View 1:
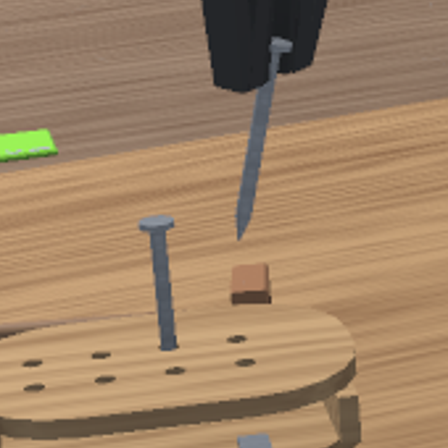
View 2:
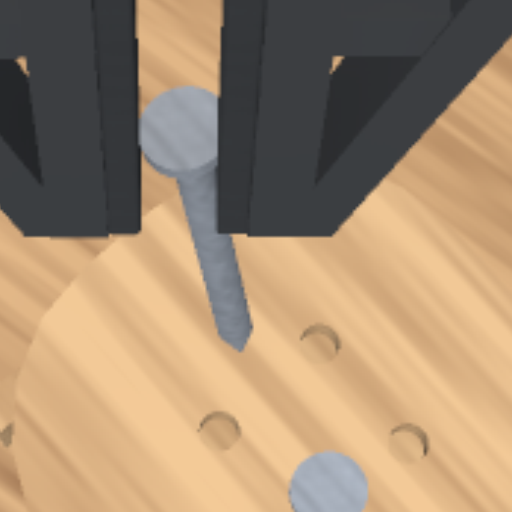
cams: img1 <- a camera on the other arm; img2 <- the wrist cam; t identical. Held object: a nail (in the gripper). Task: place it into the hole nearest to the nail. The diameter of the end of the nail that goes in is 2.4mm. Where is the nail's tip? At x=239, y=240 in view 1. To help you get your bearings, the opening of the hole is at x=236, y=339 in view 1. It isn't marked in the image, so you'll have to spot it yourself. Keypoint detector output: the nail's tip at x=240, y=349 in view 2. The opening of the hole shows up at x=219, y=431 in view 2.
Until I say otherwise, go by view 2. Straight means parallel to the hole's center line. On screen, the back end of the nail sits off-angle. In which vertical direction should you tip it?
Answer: Down
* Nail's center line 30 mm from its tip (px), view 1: x=273, y=46
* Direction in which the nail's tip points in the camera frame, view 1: [-0.15, 0.94, 0.31]
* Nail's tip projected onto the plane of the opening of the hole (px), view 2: x=231, y=396
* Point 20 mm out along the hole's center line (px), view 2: x=228, y=378

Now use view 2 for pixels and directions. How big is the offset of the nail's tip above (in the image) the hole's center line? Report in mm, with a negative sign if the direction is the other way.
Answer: 3

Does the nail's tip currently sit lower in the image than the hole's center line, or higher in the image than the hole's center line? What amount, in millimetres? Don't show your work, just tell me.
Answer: Higher, 3 mm
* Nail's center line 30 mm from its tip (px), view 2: x=185, y=134
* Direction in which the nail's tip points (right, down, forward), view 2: [0.17, 0.29, 0.94]

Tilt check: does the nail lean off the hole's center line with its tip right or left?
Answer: Right

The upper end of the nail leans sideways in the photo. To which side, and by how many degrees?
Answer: Left, 8.2°
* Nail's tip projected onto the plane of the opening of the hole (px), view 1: x=248, y=343
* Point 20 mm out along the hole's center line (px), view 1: x=225, y=215

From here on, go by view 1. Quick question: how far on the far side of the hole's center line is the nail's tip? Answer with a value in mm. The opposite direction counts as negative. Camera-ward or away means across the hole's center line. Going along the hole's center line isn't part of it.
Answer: -2

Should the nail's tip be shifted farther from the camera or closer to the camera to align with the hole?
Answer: Farther
